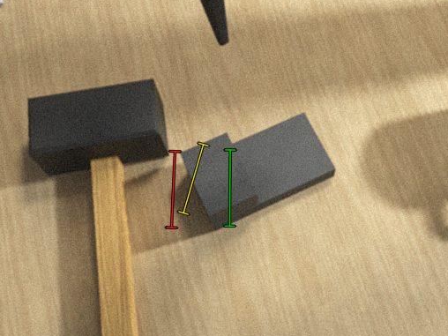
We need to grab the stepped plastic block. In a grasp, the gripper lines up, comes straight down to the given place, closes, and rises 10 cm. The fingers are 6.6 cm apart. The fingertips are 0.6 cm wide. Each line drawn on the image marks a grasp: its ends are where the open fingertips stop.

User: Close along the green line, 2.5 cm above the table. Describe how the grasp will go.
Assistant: A finger hits the stepped plastic block on the way in.
